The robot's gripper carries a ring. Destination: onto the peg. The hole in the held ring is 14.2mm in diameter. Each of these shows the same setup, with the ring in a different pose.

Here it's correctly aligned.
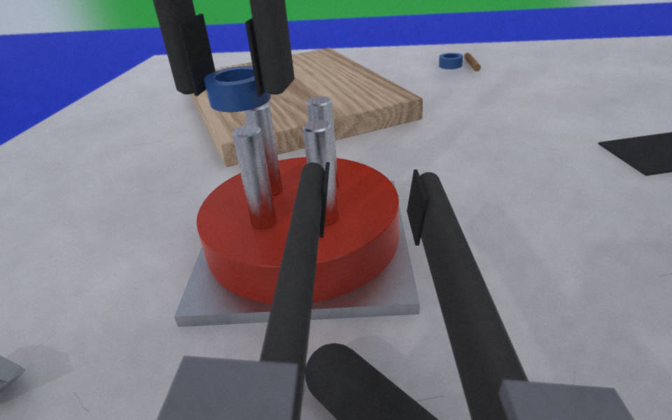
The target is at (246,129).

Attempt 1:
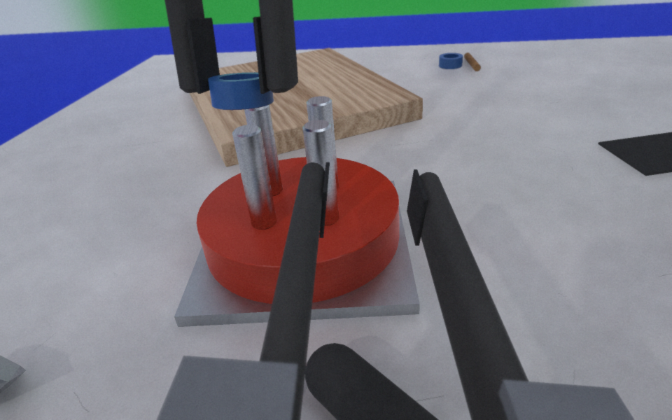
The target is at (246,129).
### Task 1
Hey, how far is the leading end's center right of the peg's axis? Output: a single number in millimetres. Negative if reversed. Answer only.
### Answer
+1

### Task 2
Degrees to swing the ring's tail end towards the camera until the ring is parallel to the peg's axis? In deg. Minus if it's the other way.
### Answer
+8.4

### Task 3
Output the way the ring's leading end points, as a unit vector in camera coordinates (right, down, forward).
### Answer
[0.04, 0.91, 0.41]

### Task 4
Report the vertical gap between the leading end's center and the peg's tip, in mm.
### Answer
10 mm

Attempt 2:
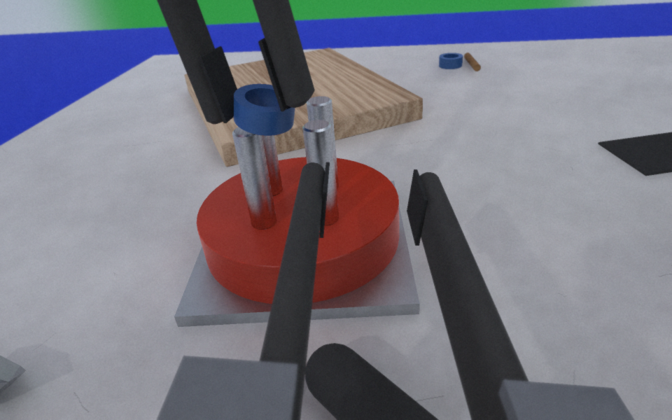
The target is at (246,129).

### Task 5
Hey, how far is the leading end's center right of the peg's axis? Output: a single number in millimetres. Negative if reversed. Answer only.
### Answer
+7

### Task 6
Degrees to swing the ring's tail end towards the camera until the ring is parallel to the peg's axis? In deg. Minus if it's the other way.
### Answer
-8.6

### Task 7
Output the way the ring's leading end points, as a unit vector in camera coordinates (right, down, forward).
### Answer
[-0.15, 0.77, 0.62]

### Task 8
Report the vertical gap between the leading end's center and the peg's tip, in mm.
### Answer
3 mm

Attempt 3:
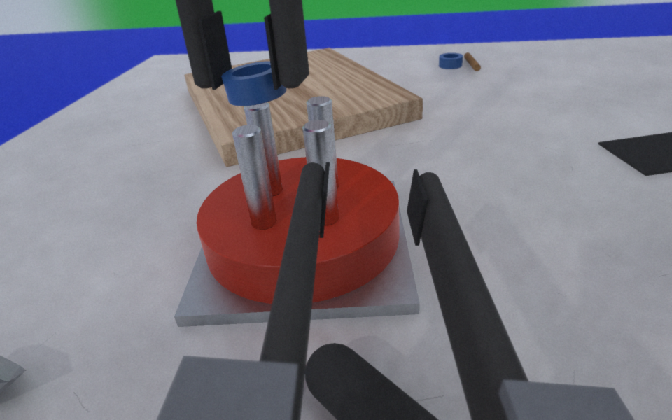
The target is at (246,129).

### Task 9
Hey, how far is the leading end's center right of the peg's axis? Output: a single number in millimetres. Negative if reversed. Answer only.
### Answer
+6

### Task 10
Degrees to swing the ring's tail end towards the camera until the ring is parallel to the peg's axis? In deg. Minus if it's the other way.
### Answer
+2.1

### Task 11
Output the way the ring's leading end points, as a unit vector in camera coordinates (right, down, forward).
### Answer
[0.15, 0.84, 0.52]

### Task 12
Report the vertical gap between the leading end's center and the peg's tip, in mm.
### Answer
11 mm

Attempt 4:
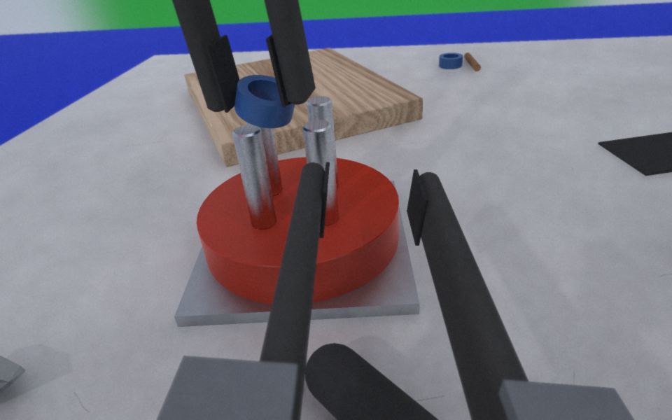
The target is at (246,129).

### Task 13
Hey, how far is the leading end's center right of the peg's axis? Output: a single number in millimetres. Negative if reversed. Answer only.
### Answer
+7

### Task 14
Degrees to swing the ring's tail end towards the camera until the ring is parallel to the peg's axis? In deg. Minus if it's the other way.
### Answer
-13.0

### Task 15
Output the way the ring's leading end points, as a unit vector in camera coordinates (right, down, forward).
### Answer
[-0.25, 0.72, 0.65]

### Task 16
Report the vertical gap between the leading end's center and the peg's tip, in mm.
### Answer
4 mm

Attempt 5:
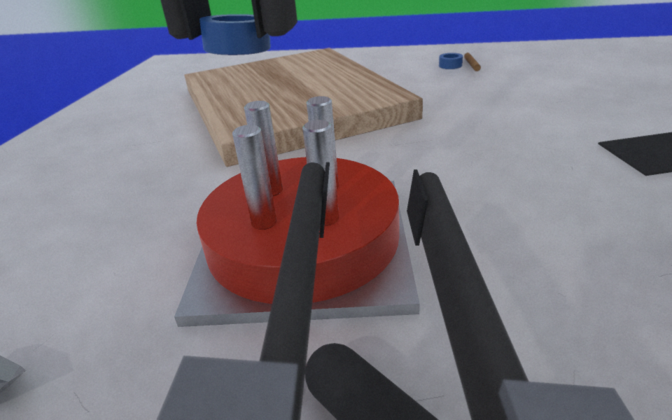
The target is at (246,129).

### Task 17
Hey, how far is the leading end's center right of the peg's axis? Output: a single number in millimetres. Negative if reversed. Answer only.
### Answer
+2

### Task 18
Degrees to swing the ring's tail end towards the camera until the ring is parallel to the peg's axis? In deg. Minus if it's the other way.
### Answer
+2.8

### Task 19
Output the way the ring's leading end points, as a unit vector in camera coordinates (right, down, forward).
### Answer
[-0.01, 0.87, 0.49]

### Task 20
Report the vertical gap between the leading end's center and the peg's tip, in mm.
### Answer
30 mm

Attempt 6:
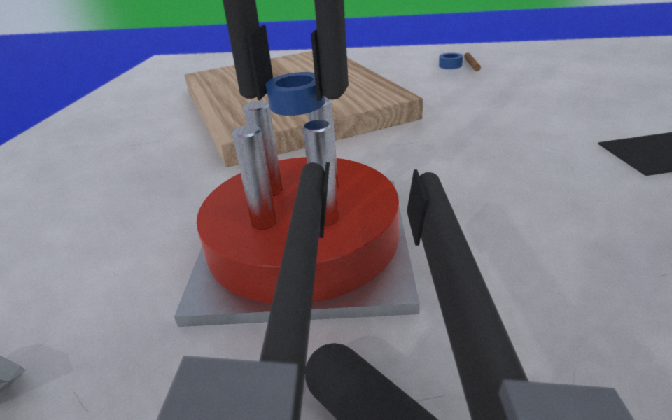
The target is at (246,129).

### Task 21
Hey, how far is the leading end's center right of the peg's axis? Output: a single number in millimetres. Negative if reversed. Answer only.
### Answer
+20

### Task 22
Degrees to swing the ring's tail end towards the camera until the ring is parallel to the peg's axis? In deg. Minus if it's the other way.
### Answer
-0.1

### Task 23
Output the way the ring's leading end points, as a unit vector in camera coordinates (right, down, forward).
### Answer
[0.10, 0.83, 0.55]

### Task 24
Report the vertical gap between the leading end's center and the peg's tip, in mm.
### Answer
3 mm

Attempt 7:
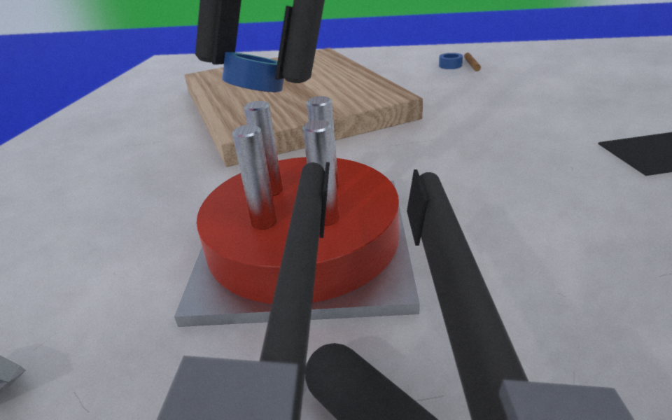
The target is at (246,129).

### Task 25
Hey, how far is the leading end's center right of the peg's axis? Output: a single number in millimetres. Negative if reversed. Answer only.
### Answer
+5

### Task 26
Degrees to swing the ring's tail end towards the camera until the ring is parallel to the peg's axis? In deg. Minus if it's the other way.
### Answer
+7.9

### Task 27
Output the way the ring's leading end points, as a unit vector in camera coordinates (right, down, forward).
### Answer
[-0.20, 0.91, 0.36]

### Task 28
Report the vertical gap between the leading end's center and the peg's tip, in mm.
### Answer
14 mm
